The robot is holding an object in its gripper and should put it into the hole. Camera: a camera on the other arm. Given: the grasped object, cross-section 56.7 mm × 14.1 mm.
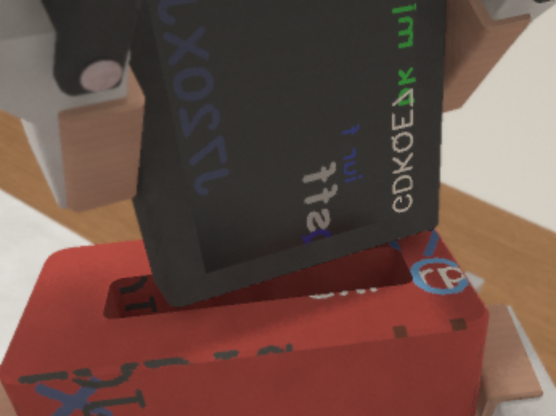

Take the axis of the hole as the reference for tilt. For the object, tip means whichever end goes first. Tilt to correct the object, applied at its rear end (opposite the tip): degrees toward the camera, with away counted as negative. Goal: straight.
1.8°

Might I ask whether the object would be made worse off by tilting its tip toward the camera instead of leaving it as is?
Yes

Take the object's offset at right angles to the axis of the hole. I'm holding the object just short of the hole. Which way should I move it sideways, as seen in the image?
Left.

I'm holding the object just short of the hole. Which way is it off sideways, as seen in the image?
Right.

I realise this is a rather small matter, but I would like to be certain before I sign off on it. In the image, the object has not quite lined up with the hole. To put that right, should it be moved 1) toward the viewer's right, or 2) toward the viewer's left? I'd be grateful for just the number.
2

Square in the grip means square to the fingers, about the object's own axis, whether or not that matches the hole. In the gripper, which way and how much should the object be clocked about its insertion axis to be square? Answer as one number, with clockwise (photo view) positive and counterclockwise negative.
-5.5°

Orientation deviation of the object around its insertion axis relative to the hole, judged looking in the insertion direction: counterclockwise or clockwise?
counterclockwise

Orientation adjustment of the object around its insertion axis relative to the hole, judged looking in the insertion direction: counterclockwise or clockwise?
clockwise

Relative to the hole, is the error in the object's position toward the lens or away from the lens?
Away from the lens

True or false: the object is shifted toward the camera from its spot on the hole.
False

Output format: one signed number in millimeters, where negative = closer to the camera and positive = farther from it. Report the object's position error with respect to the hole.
5.1
